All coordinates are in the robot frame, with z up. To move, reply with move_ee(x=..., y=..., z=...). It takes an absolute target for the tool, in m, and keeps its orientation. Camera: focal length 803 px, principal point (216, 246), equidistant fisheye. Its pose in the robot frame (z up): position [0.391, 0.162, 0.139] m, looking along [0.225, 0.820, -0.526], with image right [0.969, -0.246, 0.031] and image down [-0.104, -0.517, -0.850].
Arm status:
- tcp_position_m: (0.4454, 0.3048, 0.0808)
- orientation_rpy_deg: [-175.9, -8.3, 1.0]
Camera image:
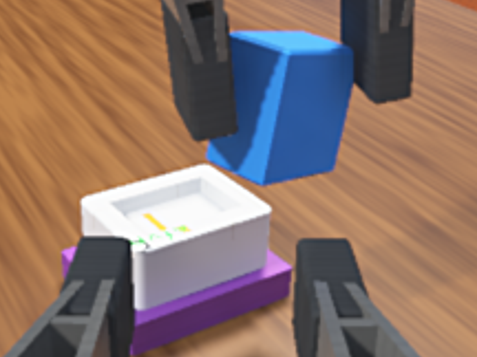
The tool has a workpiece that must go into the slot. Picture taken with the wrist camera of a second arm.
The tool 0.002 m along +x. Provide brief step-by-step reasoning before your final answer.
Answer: Now at (0.4454, 0.3048, 0.0808)
Move by (0.0020, 0.0000, 0.0000)
x: 0.4454 + 0.0020 = 0.4474
y: 0.3048 + 0.0000 = 0.3048
z: 0.0808 + 0.0000 = 0.0808
Final answer: move_ee(x=0.4474, y=0.3048, z=0.0808)
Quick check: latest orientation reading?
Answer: [-175.9, -8.3, 1.0]
